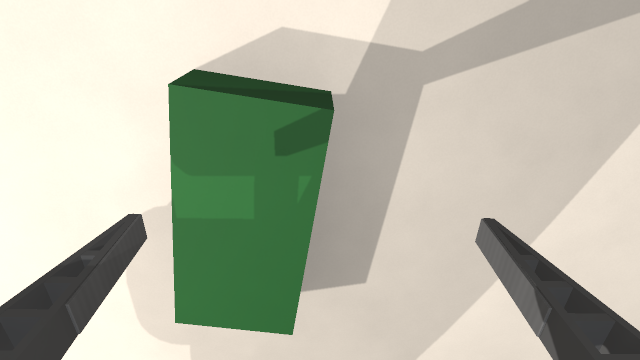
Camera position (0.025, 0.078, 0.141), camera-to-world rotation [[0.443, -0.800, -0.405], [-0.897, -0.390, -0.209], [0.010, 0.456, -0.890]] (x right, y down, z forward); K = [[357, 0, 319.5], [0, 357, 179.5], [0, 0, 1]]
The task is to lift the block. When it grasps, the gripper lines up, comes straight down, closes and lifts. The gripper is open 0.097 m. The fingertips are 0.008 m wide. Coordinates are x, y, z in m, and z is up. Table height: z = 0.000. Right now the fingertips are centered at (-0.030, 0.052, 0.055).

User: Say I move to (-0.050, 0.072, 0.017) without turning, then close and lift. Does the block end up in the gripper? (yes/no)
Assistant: yes

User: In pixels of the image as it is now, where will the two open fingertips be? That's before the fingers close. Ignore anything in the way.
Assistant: (123, 192) and (367, 196)

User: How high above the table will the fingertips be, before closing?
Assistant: 0.017 m

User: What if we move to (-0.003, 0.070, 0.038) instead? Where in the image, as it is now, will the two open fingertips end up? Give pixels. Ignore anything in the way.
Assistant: (129, 100) and (461, 106)

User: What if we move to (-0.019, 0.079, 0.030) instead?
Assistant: (101, 127) and (401, 132)

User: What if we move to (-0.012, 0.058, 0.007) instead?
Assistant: (194, 114) and (445, 119)

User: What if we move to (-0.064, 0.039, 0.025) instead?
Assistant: (188, 258) and (422, 260)

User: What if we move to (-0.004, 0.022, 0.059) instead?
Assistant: (274, 204) and (629, 209)

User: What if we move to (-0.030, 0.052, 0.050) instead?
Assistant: (152, 216) and (470, 220)

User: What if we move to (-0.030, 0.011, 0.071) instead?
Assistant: (270, 314) and (620, 317)

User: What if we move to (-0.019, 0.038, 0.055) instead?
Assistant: (202, 215) and (539, 219)
